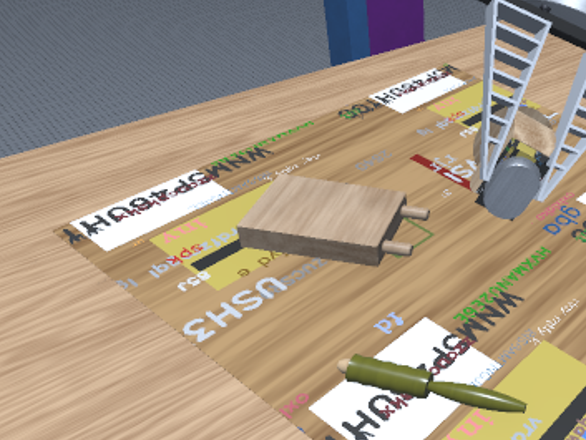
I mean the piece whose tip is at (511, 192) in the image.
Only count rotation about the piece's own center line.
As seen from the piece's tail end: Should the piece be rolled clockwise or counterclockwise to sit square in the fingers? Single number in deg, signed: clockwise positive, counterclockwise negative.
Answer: 7.3
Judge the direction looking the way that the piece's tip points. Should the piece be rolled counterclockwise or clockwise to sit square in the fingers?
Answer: Clockwise
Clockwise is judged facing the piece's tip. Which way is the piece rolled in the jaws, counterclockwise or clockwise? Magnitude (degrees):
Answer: 7.3° clockwise
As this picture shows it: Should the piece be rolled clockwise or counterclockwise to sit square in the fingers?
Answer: Counterclockwise
